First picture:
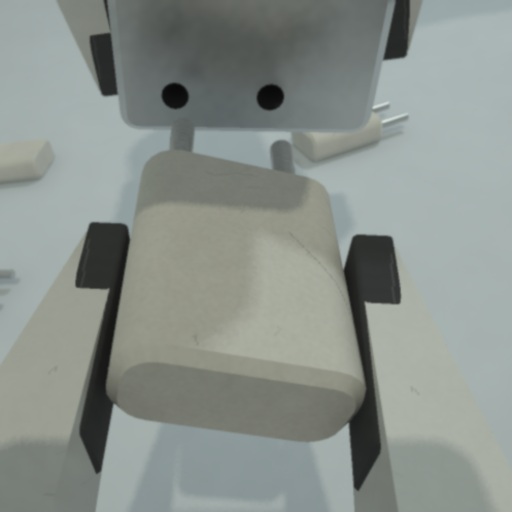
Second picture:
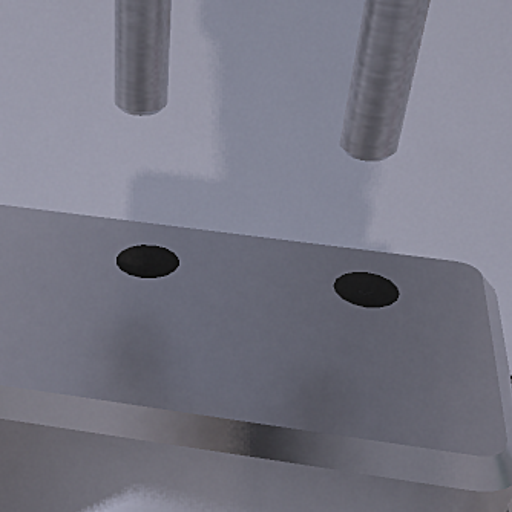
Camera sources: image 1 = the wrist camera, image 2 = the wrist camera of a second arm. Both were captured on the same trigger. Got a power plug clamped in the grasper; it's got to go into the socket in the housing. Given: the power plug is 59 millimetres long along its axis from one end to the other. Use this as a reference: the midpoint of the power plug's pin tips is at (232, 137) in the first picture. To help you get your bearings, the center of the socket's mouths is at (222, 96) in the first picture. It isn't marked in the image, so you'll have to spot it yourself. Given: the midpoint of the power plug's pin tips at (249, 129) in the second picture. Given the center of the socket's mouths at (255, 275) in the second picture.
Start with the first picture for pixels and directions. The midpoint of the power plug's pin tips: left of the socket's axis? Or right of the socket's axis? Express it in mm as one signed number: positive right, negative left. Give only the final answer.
2.0

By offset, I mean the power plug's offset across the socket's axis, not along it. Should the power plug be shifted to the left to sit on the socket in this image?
Yes

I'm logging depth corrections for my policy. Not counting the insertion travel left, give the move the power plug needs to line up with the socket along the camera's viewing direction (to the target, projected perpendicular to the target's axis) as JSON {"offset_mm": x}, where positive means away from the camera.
{"offset_mm": -2.4}

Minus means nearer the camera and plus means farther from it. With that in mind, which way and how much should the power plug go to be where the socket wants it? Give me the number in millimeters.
-2.4 mm

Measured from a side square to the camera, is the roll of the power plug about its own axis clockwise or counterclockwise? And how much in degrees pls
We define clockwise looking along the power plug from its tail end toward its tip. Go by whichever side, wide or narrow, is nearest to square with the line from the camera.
clockwise, 16°

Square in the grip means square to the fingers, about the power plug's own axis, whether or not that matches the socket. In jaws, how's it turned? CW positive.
+13°

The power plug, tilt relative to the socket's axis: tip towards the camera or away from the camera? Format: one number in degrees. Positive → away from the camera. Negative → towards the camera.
-2

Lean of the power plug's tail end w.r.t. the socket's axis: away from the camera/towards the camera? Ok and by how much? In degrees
away, 2°

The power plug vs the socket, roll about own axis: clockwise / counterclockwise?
clockwise

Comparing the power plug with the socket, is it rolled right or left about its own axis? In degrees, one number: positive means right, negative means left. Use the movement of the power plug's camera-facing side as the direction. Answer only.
13

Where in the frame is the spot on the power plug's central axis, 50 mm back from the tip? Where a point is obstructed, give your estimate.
(235, 344)

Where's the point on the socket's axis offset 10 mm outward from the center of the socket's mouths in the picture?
(222, 121)

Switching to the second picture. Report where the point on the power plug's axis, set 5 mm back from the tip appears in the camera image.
(256, 63)

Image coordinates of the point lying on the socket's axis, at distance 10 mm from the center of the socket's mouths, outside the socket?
(269, 165)

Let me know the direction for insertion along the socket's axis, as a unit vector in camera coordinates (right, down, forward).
[-0.03, 0.72, 0.69]

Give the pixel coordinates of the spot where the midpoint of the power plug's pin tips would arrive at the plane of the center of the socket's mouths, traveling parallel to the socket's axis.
(235, 257)

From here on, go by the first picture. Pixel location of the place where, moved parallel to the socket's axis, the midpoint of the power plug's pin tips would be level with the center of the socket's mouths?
(232, 108)
